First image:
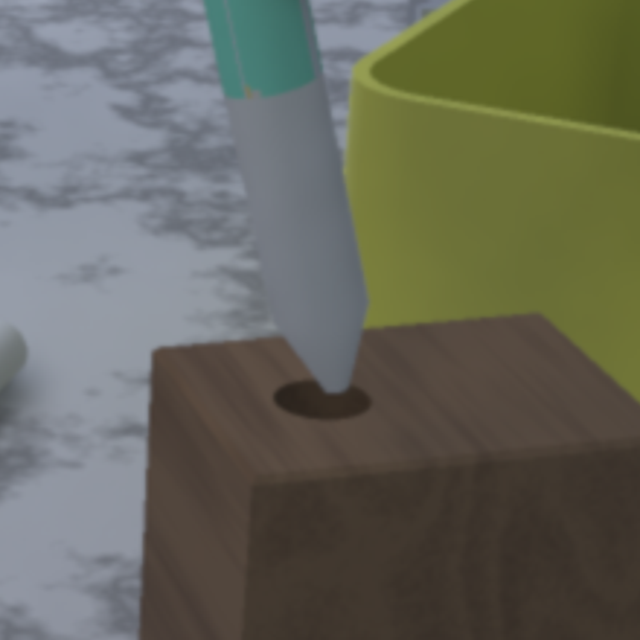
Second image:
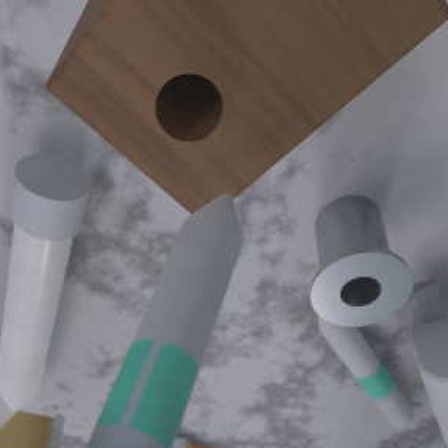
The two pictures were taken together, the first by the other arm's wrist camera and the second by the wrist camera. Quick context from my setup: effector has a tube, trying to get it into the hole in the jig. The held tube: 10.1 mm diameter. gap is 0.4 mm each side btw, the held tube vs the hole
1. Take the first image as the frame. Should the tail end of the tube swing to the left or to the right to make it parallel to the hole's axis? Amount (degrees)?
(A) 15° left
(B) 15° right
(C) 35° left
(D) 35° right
B
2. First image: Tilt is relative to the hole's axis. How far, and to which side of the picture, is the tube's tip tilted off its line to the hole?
15° to the right
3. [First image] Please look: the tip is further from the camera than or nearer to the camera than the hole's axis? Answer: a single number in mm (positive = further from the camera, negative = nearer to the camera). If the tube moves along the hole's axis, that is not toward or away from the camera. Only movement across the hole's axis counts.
-13
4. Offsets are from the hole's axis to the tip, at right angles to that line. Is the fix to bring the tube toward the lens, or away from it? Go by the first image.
Away from the lens, 13 mm.
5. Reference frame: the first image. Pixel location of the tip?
(336, 387)
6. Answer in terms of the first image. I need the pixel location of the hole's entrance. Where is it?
(322, 399)
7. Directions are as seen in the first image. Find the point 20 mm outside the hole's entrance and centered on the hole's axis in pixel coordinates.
(335, 232)
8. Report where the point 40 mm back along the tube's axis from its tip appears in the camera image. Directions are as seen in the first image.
(262, 31)
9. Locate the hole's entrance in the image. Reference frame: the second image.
(188, 109)
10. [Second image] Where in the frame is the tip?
(226, 199)
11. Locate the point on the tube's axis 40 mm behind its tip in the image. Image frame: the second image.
(151, 393)
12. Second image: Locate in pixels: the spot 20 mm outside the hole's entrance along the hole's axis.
(180, 174)
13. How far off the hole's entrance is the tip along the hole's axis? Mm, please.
8 mm
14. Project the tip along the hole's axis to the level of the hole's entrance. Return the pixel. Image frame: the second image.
(227, 175)
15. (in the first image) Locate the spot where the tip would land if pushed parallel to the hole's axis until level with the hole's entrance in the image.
(331, 451)
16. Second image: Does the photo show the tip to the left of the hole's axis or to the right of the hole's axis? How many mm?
Right, 7 mm
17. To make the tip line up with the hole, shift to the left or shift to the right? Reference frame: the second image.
Left
